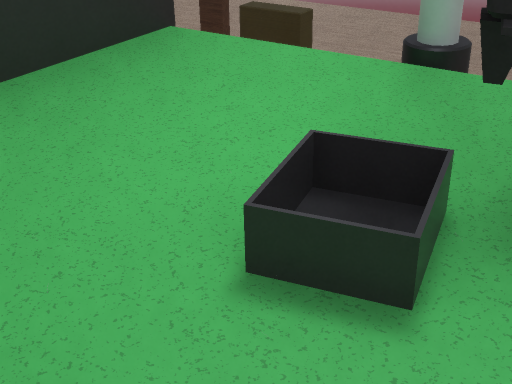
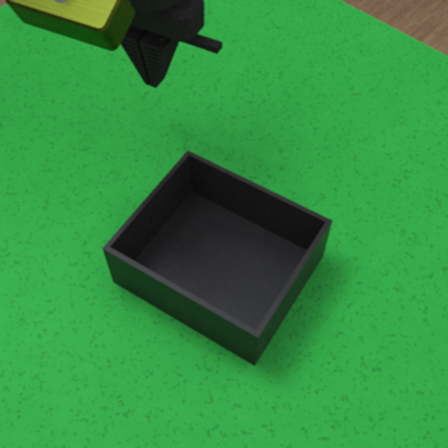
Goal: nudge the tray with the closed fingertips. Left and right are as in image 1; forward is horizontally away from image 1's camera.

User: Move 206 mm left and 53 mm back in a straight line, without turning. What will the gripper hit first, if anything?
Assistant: Nothing
